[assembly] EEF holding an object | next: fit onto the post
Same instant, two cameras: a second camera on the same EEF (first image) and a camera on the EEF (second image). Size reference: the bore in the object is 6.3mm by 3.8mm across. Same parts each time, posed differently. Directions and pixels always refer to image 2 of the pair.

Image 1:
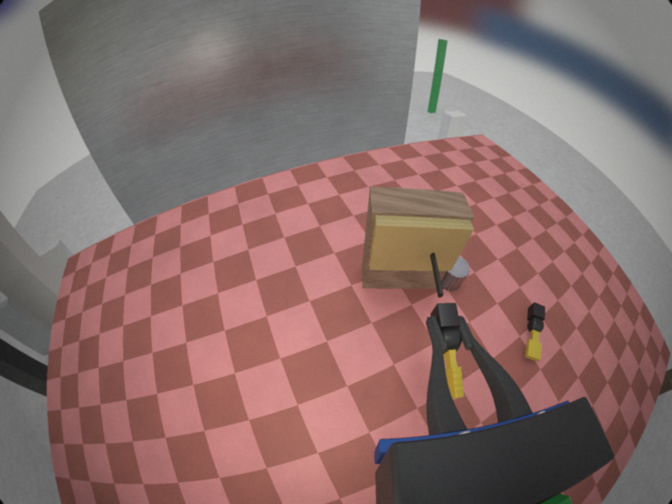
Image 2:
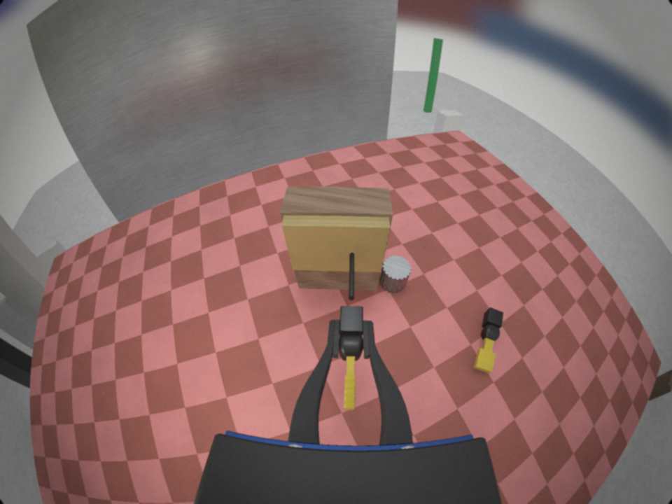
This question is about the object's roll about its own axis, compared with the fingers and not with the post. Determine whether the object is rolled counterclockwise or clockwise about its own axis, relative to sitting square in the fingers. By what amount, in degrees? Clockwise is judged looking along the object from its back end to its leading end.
0 degrees

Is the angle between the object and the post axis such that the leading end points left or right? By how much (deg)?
0 degrees

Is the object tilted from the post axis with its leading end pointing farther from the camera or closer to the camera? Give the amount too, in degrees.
0 degrees

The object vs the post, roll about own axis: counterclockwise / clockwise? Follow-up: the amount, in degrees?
0 degrees

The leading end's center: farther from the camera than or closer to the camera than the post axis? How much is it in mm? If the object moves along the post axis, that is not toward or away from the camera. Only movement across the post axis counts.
0.0 mm

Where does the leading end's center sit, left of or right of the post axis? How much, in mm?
0.0 mm
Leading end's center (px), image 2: (351, 311)
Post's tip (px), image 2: (351, 298)
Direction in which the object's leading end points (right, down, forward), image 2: [0.04, -0.79, 0.61]

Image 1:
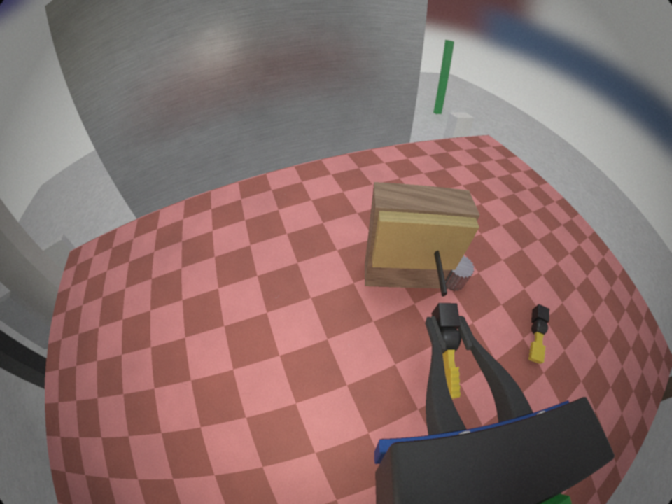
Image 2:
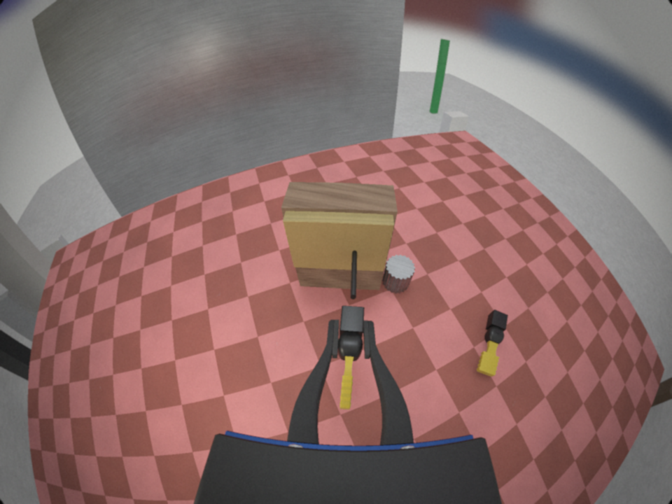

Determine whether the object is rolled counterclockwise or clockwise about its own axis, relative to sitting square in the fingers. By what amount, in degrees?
0 degrees

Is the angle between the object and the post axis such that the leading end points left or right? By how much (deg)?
Right, 2 degrees

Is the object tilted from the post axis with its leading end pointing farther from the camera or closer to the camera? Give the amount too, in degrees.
0 degrees

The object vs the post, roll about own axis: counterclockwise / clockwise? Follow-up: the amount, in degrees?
0 degrees

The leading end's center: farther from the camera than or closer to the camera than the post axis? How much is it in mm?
Farther, 4.0 mm
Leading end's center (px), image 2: (352, 311)
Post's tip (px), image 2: (353, 297)
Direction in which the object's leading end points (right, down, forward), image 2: [0.10, -0.79, 0.61]

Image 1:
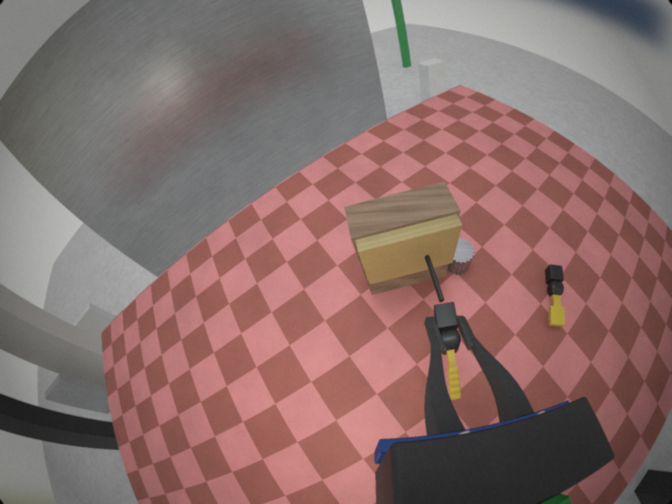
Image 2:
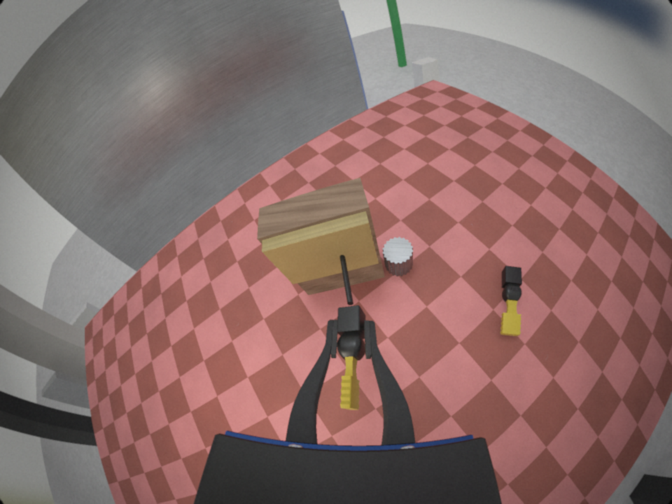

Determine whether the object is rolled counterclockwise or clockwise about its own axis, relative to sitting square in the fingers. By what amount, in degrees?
Counterclockwise, 19 degrees

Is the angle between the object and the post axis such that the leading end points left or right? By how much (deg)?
Right, 9 degrees

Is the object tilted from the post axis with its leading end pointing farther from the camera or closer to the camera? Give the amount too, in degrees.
Farther, 6 degrees

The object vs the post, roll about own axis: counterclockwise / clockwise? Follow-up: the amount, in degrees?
Counterclockwise, 5 degrees

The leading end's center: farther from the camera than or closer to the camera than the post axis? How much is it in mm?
Farther, 1.5 mm

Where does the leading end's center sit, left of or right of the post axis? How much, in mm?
Right, 0.2 mm
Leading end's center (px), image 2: (352, 311)
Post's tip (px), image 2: (350, 303)
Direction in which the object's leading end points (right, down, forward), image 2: [0.04, -0.79, 0.61]

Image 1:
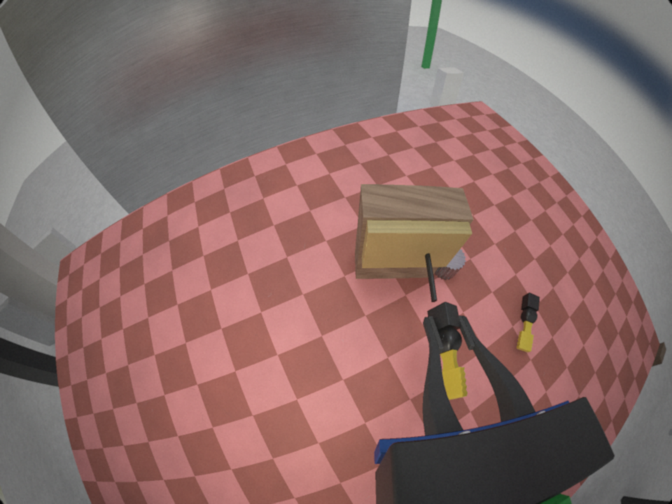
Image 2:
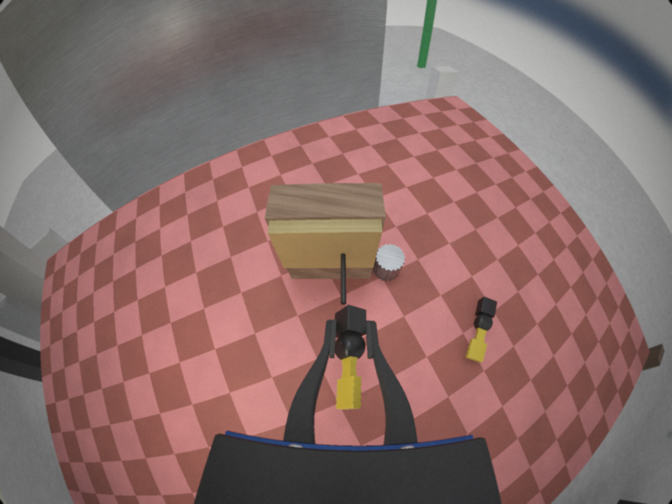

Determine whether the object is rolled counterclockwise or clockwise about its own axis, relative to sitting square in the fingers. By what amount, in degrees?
Clockwise, 31 degrees

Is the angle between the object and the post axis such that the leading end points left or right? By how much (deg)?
Right, 2 degrees

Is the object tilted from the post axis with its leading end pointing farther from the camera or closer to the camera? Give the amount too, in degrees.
Farther, 10 degrees

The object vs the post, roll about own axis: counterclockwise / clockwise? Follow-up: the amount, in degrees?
Clockwise, 31 degrees

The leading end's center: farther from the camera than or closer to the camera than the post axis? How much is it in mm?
Closer, 1.5 mm

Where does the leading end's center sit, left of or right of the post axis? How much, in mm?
Right, 3.7 mm
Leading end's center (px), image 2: (350, 311)
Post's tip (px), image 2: (343, 303)
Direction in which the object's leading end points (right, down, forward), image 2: [0.04, -0.79, 0.61]

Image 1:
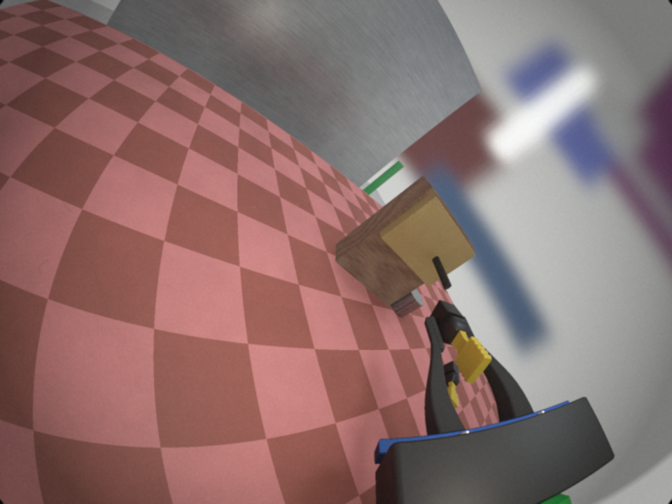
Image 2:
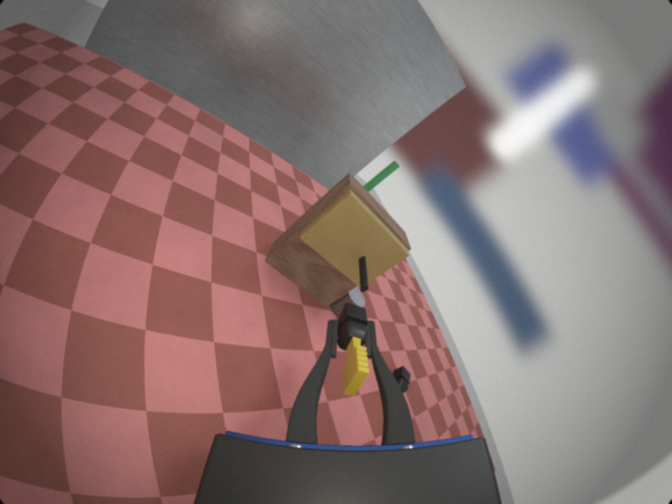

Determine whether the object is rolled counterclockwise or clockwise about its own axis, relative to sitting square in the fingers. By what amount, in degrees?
Clockwise, 20 degrees

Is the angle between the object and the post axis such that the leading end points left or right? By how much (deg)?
Left, 2 degrees

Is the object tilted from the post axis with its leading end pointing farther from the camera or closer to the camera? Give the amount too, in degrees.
Farther, 18 degrees

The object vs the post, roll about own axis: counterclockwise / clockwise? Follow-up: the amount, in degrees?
Counterclockwise, 25 degrees

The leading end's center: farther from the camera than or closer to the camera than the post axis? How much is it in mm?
Farther, 4.2 mm

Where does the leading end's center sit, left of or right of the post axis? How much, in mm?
Left, 8.4 mm
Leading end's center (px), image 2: (351, 315)
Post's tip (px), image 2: (364, 289)
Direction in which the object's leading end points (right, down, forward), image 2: [0.01, -0.29, 0.96]

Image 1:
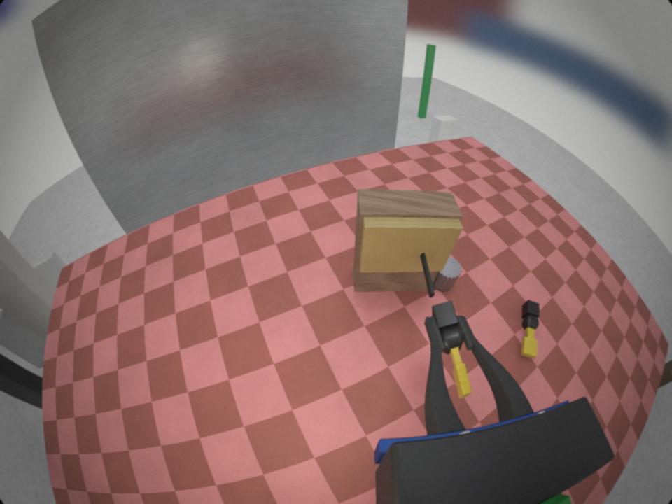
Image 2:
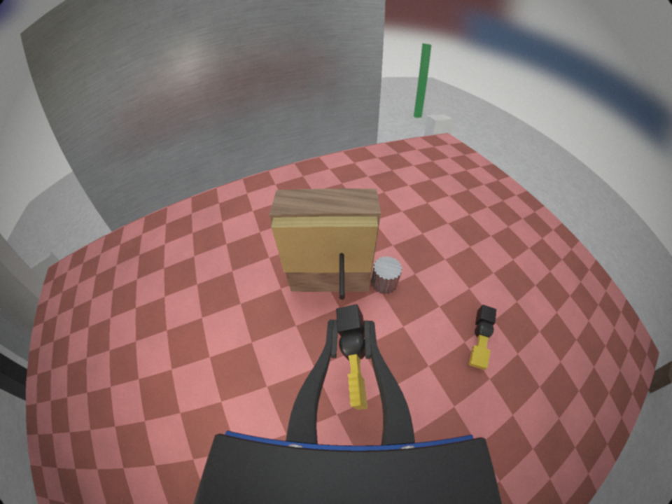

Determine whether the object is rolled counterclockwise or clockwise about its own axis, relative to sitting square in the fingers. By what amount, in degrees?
Counterclockwise, 17 degrees

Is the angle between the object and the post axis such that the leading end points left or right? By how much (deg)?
Left, 4 degrees

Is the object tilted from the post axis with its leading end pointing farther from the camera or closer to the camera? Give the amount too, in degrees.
Farther, 3 degrees

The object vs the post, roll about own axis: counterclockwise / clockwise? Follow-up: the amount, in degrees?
Counterclockwise, 17 degrees

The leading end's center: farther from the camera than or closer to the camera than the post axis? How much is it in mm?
Farther, 0.3 mm

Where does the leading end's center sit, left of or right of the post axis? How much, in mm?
Right, 4.2 mm
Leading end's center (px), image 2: (349, 312)
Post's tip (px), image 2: (342, 297)
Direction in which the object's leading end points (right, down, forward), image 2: [-0.06, -0.73, 0.68]
